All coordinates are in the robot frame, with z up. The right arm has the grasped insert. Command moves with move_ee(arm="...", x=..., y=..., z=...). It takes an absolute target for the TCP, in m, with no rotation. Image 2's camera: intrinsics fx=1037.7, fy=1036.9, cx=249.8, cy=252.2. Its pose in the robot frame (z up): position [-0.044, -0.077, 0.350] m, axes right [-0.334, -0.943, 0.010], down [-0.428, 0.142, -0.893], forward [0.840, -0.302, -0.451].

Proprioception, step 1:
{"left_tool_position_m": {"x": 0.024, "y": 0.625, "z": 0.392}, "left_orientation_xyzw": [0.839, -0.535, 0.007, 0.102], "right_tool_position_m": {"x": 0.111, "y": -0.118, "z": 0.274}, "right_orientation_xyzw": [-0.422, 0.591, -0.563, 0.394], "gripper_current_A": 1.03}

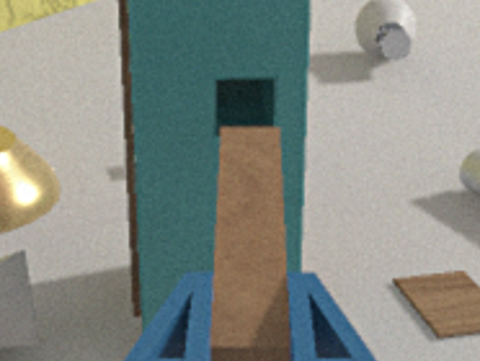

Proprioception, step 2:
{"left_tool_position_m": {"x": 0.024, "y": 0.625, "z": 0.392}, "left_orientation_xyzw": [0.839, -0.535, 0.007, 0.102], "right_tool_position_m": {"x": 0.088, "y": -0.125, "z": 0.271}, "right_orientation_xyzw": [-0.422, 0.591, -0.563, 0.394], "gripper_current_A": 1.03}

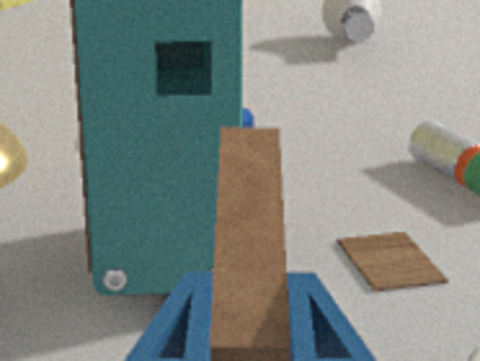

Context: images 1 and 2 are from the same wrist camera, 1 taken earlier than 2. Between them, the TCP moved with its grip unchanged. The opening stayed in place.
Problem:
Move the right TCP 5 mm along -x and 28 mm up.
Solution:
move_ee(arm="right", x=0.083, y=-0.125, z=0.299)
